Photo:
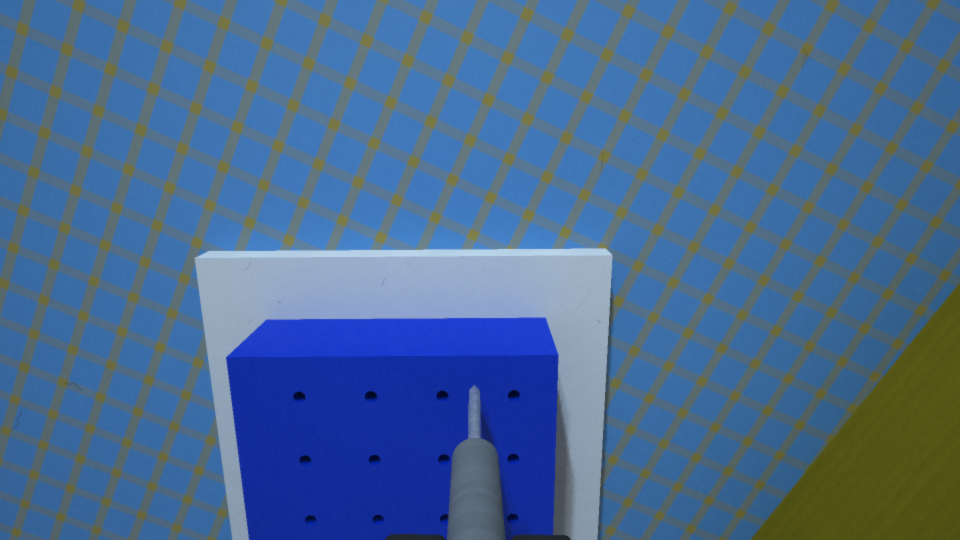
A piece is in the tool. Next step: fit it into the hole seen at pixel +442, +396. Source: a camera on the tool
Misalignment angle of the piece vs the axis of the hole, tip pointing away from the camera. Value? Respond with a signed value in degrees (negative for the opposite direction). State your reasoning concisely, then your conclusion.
If it were straight, the piece would be seen about 26° from end-on
It's seen about 23° from end-on
Its rear end leans 26 - 23 = 3° nearer to the camera, so its tip points further from the camera
Answer: 3
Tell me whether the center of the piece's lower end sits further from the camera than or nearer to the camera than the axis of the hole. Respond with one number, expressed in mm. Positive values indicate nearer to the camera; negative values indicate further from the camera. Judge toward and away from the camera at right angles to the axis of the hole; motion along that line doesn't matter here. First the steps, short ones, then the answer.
Tip at (474, 385), hole at (442, 396)
Gap along the axis ≈ 4.2 mm
Pushed straight in, it lands at (474, 377)
Its miss has a component of 21.4 px nearer to the camera
Scale that way ≈ 4.21 px/mm
Offset = 21.4 / 4.21 = 5.1 mm
Answer: 5.1
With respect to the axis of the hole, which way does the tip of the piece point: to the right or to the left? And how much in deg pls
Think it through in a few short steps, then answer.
Tip at (474, 385)
30 mm back along its center line: (475, 460)
If it were straight, that would be at (473, 469)
The difference has a component of 1.5 px to the right
At about 6.3 px/mm, that's 1.5 / 6.3 = 0.2 mm
Its rear end leans asin(0.2 / 30) = 0° that way
Answer: 0°
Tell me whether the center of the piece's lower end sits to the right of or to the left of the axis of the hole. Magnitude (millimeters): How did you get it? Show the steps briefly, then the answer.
Tip at (474, 385), hole at (442, 396)
Gap along the axis ≈ 4.2 mm
Pushed straight in, it lands at (474, 377)
Its miss has a component of 30.4 px to the right
Scale that way ≈ 4.59 px/mm
Offset = 30.4 / 4.59 = 6.6 mm
Answer: Right, 6.6 mm
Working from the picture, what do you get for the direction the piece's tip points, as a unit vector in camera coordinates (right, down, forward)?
[-0.01, -0.20, 0.98]
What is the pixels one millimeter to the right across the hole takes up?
4.6
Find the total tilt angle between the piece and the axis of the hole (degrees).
3°
